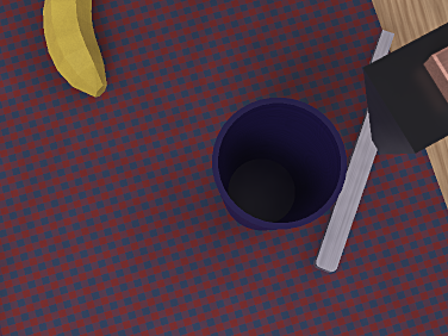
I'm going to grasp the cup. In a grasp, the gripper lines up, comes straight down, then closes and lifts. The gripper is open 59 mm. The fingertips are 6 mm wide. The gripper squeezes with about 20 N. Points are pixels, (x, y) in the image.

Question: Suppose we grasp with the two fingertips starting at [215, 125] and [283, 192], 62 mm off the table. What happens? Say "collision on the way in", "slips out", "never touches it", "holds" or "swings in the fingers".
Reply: holds
